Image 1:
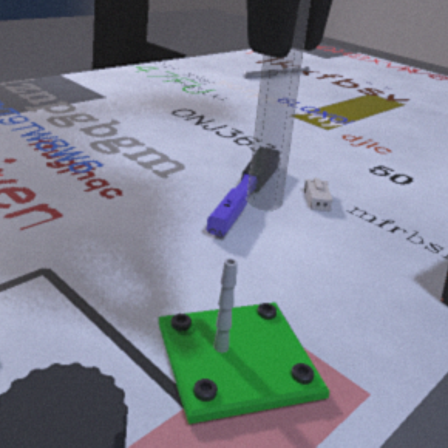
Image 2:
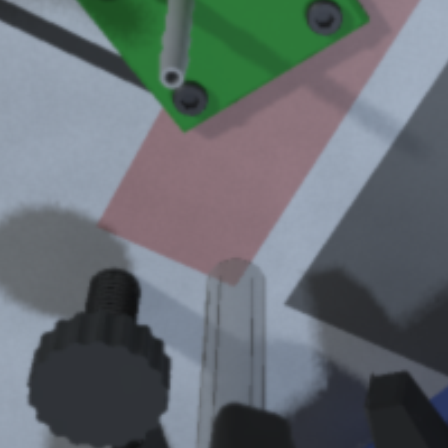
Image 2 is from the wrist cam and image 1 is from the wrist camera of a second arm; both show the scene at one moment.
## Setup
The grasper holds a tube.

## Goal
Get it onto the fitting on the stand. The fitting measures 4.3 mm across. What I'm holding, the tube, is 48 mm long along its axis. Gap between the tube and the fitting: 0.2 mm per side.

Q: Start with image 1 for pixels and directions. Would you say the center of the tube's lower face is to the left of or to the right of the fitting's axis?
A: right
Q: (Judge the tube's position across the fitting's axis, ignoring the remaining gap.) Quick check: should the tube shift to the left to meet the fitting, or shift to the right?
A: It should shift to the left.
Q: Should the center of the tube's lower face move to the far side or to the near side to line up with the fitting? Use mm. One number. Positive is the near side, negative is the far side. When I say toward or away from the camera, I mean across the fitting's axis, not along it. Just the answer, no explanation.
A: -18.3
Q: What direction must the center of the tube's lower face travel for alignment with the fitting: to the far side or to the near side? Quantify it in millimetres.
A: far side, 18.3 mm
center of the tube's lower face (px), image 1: (264, 202)
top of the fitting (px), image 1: (230, 261)
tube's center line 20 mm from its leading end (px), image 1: (275, 118)
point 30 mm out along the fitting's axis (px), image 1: (242, 157)
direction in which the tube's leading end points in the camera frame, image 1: [-0.10, 0.96, 0.26]
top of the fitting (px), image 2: (171, 78)
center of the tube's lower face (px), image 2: (236, 281)
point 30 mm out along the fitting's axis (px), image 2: (158, 184)
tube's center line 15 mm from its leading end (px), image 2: (234, 349)
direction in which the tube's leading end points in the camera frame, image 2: [-0.05, -0.59, 0.80]
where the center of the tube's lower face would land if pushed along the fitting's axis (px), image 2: (239, 177)
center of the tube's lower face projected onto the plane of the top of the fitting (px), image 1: (250, 309)
